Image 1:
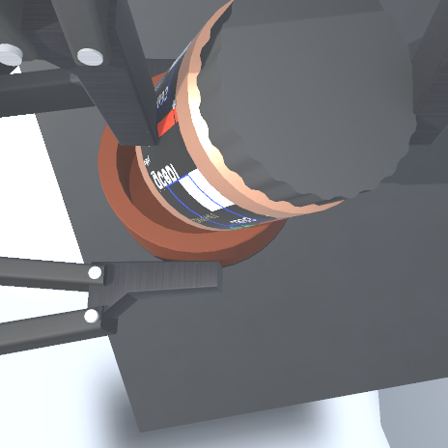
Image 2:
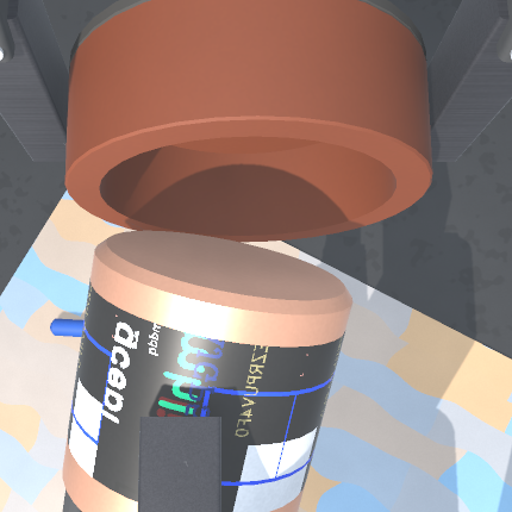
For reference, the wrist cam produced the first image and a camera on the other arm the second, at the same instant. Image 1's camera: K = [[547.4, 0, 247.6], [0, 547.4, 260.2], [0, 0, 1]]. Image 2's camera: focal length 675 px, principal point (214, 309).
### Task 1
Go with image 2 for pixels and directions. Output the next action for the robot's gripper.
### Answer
Swing the gripped jar's tail end 11.8 deg right and 25.4 deg towards the camera, pivoting on its leading end. Move the gripped jar 4.1 mm right and 6.2 mm towards the camera. Then guide it straight in.
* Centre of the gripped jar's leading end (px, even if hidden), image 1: (215, 149)
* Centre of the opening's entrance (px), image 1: (199, 154)
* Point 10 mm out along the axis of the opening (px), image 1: (196, 140)
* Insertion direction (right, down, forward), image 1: [0.01, 0.25, 0.97]
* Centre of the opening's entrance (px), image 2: (246, 196)
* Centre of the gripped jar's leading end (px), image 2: (226, 261)
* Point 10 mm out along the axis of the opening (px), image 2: (246, 245)
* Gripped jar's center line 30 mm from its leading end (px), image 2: (199, 394)
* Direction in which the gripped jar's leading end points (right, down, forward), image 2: [0.19, -0.94, -0.28]
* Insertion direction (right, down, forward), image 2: [0.00, -0.99, 0.16]
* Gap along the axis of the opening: 11.6 mm
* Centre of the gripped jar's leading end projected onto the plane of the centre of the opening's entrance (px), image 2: (226, 206)
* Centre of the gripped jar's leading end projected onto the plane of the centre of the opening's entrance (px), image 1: (217, 164)
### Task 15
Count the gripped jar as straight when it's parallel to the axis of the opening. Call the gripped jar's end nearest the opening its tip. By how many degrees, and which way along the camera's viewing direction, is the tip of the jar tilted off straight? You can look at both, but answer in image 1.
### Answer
16.9° away from the camera
